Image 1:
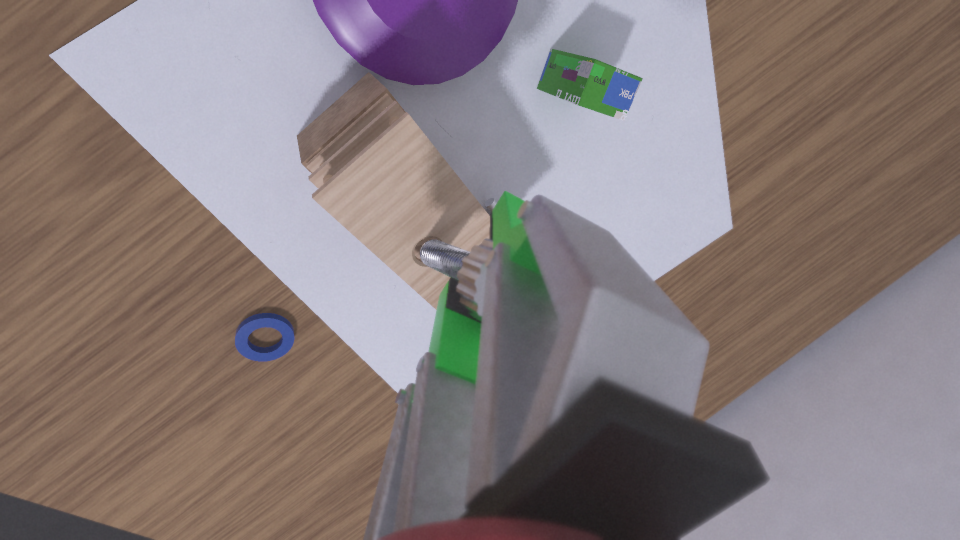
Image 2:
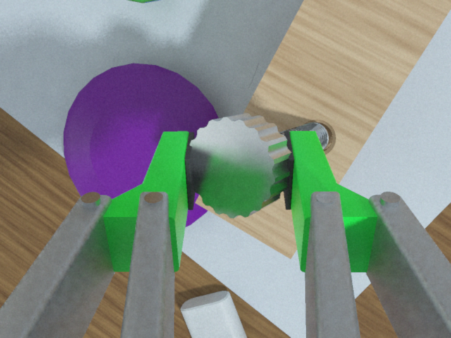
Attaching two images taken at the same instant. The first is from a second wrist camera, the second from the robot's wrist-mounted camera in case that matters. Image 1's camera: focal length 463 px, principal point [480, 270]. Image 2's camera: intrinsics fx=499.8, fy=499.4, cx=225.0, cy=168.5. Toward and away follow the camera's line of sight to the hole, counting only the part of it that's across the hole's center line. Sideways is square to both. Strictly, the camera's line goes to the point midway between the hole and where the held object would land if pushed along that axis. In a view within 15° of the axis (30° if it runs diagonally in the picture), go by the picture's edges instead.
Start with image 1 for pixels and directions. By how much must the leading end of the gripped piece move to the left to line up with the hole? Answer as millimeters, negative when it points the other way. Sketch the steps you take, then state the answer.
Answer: Tip at [432, 252], hole at [428, 251]
Gap along the axis ≈ 1.9 mm
Pushed straight in, it lands at [430, 250]
Its miss has a component of 2.2 px to the right
Scale that way ≈ 2.34 px/mm
Offset = 2.2 / 2.34 = 0.9 mm
=> +0.9

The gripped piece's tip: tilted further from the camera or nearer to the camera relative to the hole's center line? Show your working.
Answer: Tip at [432, 252]
30 mm back along its center line: [464, 266]
If it were straight, that would be at [454, 290]
The difference has a component of 12.4 px nearer to the camera
At about 2.15 px/mm, that's 12.4 / 2.15 = 5.8 mm
Its tail end leans asin(5.8 / 30) = 11° that way, so its tip points further from the camera
=> Further

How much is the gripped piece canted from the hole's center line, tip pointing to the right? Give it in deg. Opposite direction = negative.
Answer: -15

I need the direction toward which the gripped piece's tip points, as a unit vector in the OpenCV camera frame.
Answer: [-0.49, -0.20, 0.85]

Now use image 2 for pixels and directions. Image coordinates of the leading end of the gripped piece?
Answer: [314, 137]

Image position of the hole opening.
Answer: [316, 138]

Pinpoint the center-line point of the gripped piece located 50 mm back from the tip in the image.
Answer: [251, 160]

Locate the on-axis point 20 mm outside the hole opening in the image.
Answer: [313, 148]

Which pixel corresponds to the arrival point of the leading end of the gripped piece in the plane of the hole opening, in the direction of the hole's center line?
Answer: [314, 136]
